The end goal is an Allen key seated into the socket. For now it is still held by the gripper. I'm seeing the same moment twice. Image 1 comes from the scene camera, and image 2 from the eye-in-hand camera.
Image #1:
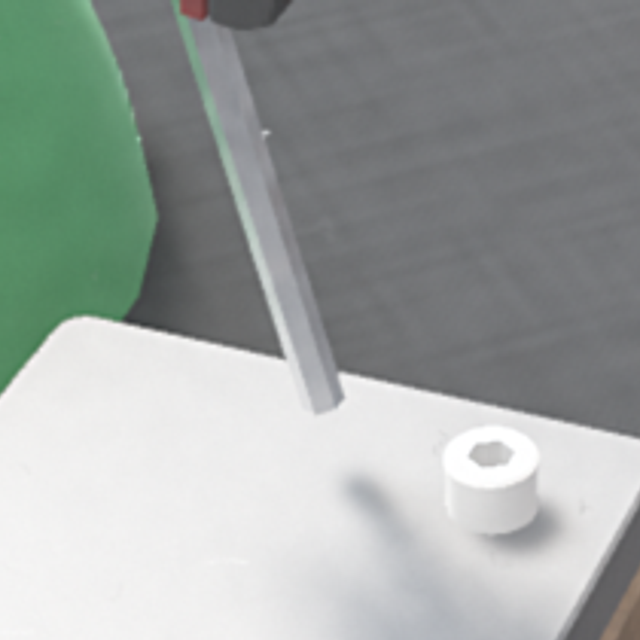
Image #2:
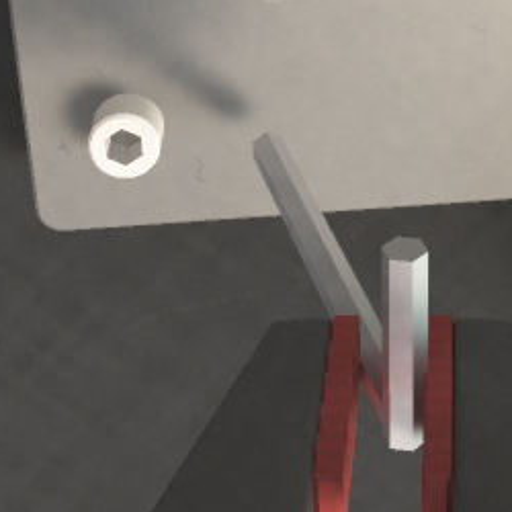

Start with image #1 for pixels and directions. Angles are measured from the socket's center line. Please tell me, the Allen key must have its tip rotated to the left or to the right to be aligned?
To the left.

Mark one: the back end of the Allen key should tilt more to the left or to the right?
right

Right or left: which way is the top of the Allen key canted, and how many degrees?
Left, 12 degrees

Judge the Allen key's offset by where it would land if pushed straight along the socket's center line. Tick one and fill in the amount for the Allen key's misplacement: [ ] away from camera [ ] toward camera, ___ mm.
Away from camera, 7 mm

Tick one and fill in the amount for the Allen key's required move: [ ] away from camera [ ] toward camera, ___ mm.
Toward camera, 7 mm

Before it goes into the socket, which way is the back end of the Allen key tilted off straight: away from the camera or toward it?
The back end is tilted 9° away from the camera.

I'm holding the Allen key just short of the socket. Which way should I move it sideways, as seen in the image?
Right.

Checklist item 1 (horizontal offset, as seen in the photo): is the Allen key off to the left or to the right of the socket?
Left

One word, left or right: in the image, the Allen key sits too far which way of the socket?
left
